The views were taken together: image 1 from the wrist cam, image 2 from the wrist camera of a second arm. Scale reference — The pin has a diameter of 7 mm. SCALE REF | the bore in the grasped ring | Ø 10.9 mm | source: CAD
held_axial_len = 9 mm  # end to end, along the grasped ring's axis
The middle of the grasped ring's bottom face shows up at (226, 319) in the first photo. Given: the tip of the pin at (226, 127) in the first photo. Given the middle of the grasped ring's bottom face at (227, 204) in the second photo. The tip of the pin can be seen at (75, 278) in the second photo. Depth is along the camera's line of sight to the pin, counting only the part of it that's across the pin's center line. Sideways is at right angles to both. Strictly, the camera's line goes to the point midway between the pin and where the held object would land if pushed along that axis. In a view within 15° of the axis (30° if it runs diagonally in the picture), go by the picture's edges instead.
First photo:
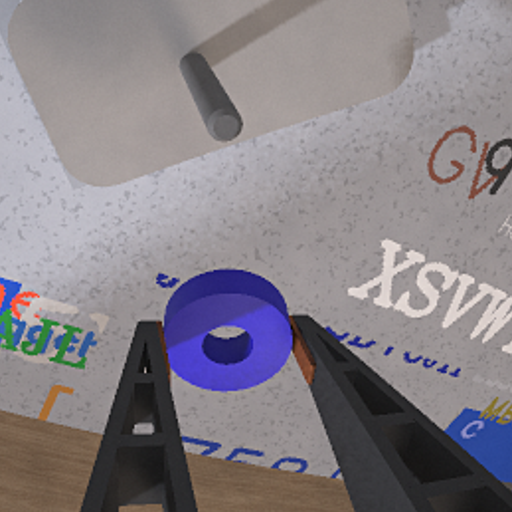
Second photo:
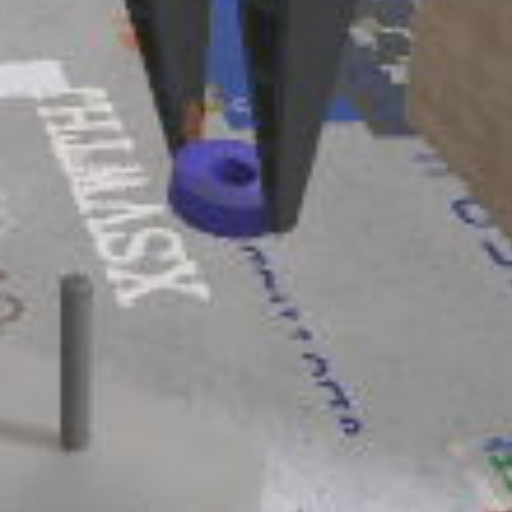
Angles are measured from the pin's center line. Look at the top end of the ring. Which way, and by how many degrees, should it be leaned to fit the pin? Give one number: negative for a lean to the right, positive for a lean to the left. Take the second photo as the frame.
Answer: +5°
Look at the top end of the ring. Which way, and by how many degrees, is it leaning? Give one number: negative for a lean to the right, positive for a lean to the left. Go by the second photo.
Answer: -5°
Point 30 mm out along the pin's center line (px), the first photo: (264, 202)
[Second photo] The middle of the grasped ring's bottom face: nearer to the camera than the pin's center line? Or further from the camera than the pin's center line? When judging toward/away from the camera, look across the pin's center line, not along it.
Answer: Further
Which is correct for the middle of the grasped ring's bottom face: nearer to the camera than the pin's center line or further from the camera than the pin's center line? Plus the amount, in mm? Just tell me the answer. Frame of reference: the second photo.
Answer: 28.5 mm further
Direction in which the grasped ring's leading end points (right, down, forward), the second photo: [-0.13, 0.73, 0.67]
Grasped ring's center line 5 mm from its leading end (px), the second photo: (230, 185)
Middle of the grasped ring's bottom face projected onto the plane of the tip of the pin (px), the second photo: (226, 220)
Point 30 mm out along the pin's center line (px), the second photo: (76, 151)
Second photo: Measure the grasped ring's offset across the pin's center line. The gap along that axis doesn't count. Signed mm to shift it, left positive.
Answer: 32.5 mm
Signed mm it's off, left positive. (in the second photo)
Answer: -32.5 mm
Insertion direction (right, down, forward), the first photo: [-0.10, -0.58, 0.81]
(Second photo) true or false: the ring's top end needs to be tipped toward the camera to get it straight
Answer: false
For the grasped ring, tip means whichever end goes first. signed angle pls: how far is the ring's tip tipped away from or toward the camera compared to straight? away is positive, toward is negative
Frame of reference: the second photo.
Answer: +7°
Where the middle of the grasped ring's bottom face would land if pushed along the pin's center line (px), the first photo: (222, 307)
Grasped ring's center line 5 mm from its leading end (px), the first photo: (227, 334)
